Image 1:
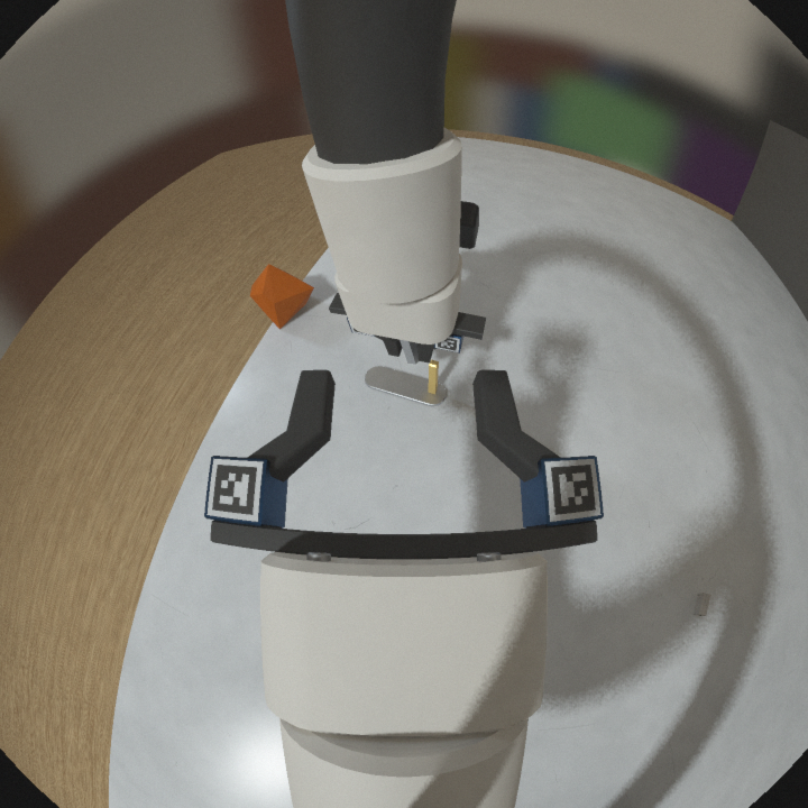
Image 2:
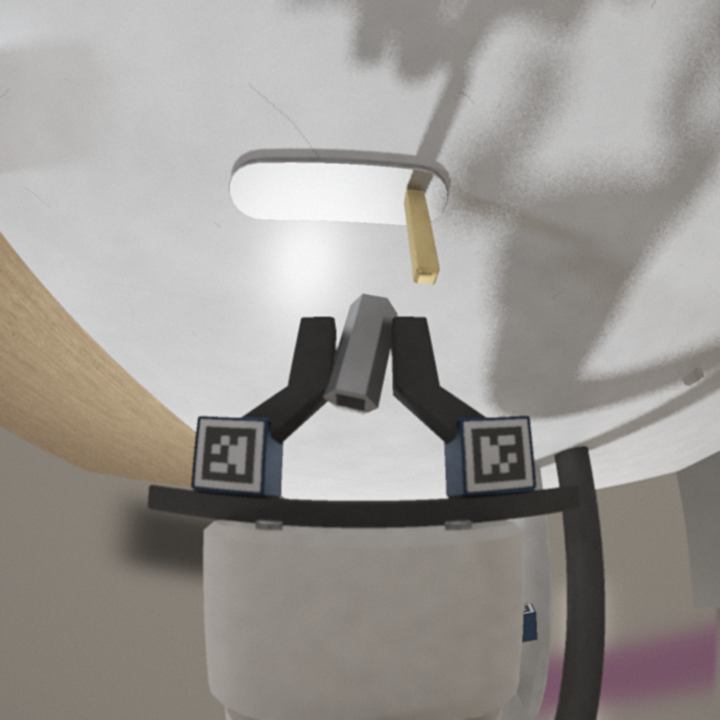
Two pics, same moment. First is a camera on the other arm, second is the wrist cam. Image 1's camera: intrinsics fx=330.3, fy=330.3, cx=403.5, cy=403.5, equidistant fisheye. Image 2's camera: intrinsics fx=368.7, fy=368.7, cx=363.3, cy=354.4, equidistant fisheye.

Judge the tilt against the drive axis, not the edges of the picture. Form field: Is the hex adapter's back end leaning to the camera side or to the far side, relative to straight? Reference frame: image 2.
The back end leans 3° to the camera side.
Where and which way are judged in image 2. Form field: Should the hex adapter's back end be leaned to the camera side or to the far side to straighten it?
The back end should be leaned 3° to the far side.
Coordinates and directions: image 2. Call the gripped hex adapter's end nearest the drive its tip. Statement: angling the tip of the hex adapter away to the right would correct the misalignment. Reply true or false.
false
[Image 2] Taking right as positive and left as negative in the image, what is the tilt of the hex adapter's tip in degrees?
12°
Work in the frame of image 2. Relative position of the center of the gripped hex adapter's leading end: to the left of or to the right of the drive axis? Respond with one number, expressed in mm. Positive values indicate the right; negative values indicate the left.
-14.7
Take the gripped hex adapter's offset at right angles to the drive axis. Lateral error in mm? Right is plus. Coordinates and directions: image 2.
-14.7 mm
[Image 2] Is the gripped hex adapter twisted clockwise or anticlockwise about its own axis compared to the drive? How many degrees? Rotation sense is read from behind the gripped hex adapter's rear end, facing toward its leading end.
3 deg anticlockwise
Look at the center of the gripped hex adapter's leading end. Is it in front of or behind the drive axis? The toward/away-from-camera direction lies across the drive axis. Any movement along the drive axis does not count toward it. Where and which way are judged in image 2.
behind
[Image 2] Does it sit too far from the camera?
Yes.
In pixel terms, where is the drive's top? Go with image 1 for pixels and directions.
(433, 362)
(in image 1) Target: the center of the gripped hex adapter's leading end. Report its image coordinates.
(414, 358)
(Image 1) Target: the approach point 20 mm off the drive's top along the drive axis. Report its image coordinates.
(434, 345)
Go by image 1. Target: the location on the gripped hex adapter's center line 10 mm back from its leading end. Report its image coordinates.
(411, 349)
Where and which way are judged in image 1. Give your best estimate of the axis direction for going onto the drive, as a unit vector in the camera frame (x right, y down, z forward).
[0.05, 0.53, 0.85]
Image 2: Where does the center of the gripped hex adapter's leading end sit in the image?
(374, 308)
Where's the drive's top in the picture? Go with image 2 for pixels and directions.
(426, 278)
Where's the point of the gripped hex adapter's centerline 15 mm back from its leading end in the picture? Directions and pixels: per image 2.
(362, 355)
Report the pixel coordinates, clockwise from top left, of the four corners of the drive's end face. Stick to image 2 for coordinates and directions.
(419, 270), (438, 272), (434, 285), (415, 284)
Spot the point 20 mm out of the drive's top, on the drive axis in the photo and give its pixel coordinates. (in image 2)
(435, 340)
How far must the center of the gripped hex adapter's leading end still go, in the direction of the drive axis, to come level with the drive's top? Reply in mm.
6.4 mm
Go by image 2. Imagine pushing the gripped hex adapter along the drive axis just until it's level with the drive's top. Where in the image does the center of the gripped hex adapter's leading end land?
(373, 290)
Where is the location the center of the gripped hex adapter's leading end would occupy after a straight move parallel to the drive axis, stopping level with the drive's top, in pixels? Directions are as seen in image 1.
(414, 363)
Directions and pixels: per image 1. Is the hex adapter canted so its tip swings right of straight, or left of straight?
Right
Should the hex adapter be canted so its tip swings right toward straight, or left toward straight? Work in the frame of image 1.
Left
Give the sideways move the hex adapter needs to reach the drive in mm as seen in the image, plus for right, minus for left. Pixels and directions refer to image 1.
+14.9 mm
